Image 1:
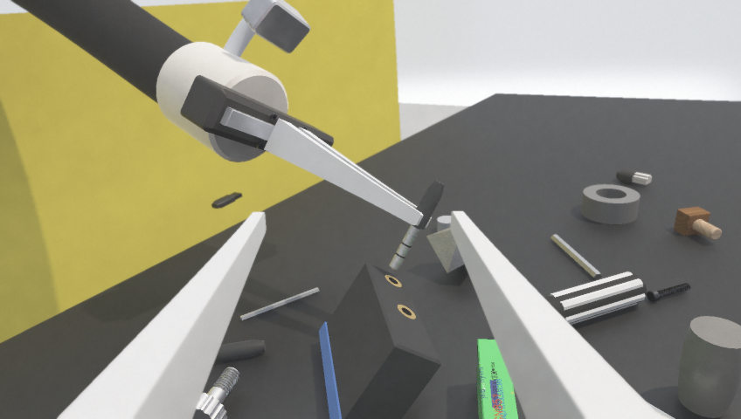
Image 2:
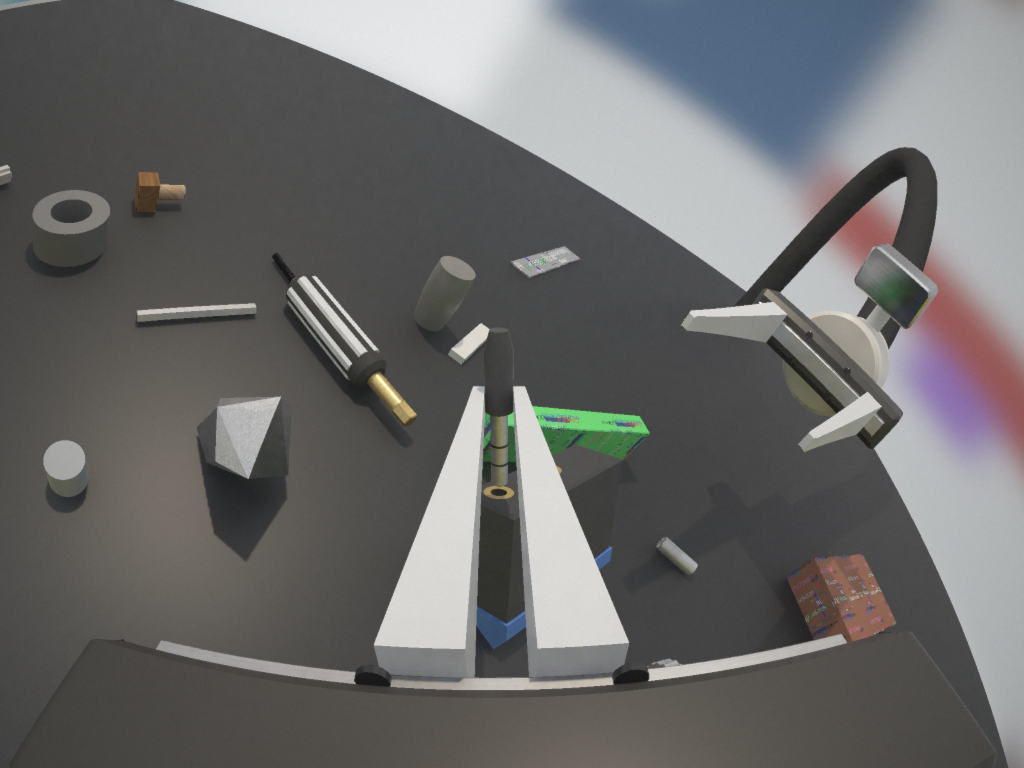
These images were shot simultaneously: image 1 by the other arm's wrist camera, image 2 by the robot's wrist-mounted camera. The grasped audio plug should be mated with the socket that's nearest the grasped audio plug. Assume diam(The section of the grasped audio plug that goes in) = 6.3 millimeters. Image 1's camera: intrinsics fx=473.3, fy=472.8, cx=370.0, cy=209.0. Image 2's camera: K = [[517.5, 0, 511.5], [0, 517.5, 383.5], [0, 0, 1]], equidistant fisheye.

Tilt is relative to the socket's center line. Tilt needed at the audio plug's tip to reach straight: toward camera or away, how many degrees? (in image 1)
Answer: Away, 5°

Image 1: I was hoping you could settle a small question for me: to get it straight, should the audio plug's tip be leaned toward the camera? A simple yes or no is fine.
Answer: No

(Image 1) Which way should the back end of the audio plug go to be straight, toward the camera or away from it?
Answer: Toward the camera, by 5°.

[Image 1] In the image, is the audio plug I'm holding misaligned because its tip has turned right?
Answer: Yes

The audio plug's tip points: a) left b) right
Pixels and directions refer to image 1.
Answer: b

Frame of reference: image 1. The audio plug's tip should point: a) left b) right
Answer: a

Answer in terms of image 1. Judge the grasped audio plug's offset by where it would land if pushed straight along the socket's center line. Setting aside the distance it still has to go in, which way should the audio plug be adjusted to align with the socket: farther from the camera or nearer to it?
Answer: Nearer

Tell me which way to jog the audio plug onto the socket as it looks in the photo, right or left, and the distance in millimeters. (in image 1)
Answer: Right, 4 millimeters

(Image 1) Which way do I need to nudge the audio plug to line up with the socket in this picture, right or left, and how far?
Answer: Right, 4 mm

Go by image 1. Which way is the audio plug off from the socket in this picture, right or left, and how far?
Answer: Left, 4 mm
